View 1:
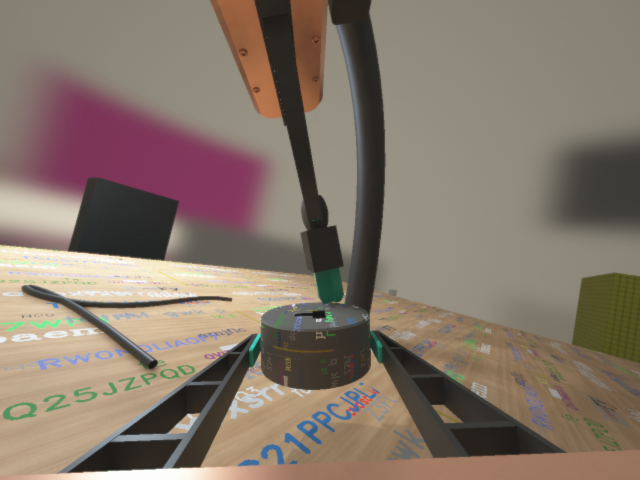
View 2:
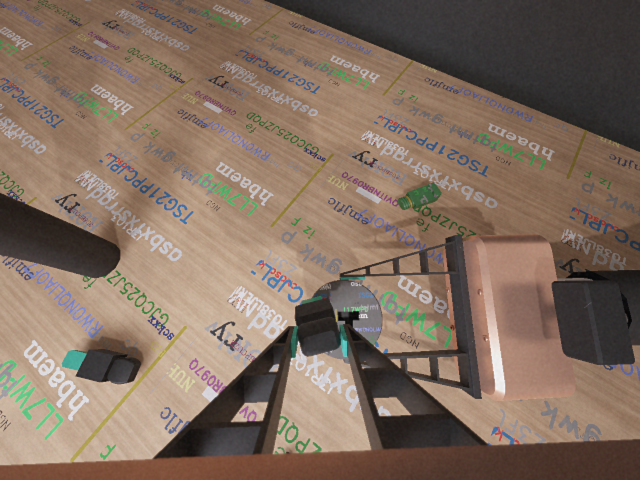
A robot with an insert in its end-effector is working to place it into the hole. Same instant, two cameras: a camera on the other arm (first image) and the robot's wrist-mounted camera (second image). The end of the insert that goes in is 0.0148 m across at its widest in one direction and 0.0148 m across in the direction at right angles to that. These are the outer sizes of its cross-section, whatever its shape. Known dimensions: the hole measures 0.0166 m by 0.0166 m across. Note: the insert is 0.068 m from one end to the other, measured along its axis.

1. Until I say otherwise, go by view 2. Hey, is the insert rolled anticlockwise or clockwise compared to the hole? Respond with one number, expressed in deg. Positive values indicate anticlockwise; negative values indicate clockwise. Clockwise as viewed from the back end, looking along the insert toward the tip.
12
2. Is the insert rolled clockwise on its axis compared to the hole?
no
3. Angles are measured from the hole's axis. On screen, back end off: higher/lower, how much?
Lower, 10°
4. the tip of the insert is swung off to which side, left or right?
left
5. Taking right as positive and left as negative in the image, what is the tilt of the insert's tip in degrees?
-4°
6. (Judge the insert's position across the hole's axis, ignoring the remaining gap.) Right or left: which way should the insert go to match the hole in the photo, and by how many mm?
Right, 27.3 mm
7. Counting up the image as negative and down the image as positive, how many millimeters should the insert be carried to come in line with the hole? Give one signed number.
+12.3 mm
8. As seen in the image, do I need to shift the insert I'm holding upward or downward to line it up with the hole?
downward
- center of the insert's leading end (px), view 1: [331, 301]
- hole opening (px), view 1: [310, 314]
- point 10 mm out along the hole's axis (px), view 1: [309, 295]
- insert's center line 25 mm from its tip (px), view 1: [323, 263]
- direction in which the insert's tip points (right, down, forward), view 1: [0.19, 0.98, 0.02]
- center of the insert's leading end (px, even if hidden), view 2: [313, 306]
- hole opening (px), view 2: [348, 322]
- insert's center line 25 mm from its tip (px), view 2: [315, 316]
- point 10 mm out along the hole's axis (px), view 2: [350, 324]
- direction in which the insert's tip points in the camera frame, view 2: [-0.08, -0.01, 1.00]
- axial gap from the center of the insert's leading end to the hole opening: 0.11 cm
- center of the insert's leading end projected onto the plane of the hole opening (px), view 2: [313, 306]
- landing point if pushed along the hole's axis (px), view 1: [331, 303]
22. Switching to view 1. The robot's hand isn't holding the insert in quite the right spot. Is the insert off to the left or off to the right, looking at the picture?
It's off to the right.
